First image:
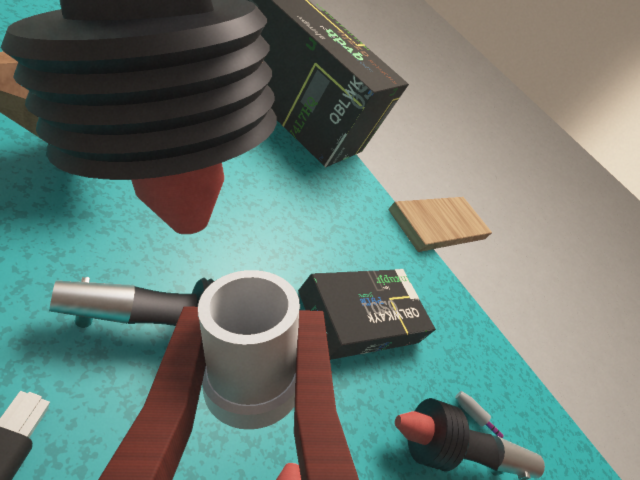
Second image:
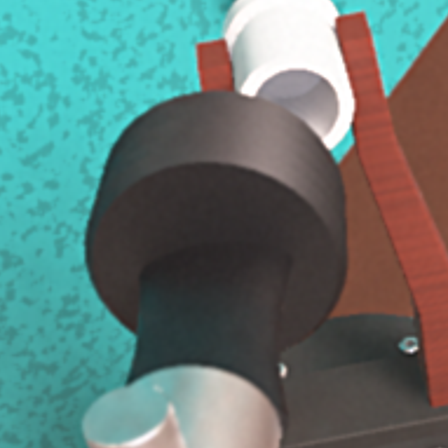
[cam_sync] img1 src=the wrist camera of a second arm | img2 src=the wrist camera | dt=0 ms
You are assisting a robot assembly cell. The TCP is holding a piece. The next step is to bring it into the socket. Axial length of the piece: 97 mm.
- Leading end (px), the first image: [190, 224]
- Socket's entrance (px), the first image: [249, 304]
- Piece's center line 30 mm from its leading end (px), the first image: [147, 48]
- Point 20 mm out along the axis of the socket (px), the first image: [245, 220]
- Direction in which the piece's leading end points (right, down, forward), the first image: [0.04, 0.81, 0.58]
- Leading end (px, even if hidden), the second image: [231, 141]
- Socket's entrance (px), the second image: [295, 109]
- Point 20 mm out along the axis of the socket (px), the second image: [308, 173]
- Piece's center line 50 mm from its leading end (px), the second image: [206, 346]
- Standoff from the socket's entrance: 15 mm
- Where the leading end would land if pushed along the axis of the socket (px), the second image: [227, 95]
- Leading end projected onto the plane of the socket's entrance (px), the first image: [199, 283]
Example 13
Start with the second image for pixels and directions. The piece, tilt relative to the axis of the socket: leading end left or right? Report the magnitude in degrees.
Right, 6°
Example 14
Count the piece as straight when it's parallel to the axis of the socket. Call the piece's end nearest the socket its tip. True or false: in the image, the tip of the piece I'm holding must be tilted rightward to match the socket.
False
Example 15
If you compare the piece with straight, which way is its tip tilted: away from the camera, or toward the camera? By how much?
Away from the camera, 3 degrees
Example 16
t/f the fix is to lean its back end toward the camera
false
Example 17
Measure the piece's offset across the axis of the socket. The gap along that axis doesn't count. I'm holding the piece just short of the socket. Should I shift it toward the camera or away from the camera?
I should shift it away from the camera.
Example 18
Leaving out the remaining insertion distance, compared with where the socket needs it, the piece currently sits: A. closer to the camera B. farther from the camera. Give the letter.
A
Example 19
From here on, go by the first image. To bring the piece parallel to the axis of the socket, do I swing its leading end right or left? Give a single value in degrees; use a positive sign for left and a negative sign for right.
5
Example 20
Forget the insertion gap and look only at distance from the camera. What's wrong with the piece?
Too far from the camera.
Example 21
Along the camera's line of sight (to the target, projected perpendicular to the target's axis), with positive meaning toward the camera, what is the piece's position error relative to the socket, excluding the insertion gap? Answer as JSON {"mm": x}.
{"mm": -7}
